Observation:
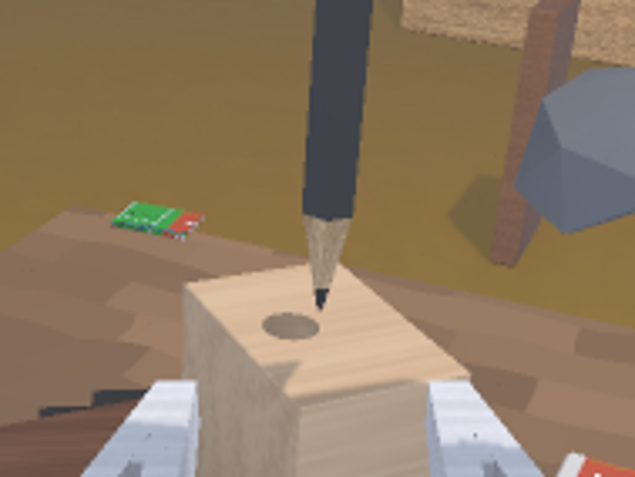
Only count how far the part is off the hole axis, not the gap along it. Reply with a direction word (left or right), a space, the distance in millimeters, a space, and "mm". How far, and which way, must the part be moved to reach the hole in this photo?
left 5.2 mm

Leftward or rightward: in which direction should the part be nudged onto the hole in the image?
Leftward

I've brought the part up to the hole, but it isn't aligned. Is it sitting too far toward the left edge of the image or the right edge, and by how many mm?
The right edge, 5.2 mm

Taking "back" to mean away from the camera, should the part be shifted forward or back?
back
